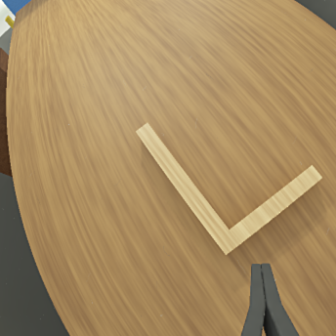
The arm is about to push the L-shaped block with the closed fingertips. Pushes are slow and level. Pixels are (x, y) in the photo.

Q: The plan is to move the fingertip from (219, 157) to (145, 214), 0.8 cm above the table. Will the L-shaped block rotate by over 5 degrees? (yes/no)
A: yes
